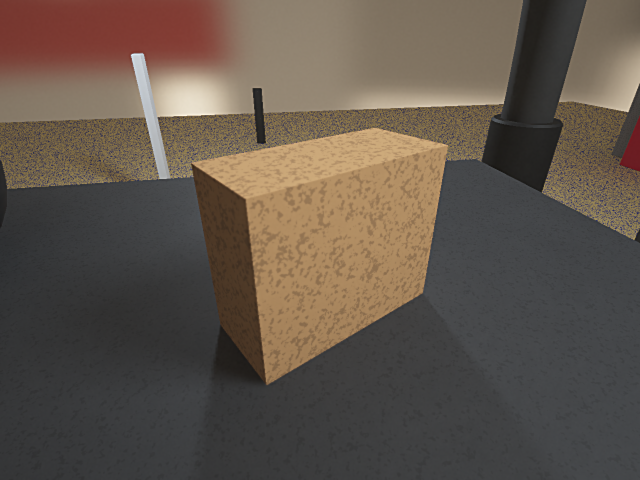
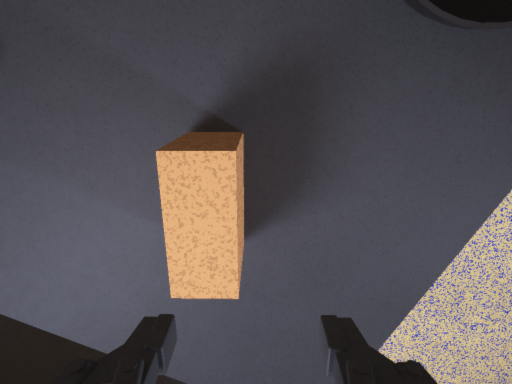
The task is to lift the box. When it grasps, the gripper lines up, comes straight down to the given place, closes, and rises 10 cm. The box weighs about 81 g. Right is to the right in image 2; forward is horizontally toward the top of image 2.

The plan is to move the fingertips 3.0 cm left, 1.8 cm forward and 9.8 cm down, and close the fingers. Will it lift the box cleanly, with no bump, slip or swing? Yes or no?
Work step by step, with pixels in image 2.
Open fingertips: [167, 193] and [246, 193]
Their height above the table: 5.2 cm
Way in: clear.
The fingers overlap it by 2.7 cm from their tips.
Width at the pads: 4.2 cm
Once gripped, the pads press on it head-on.
Weight: about 81 g
Center of mass: [210, 206], 1.4 cm horizontally from the middle of where it's gripped
The pads can hold that.
Answer: Yes
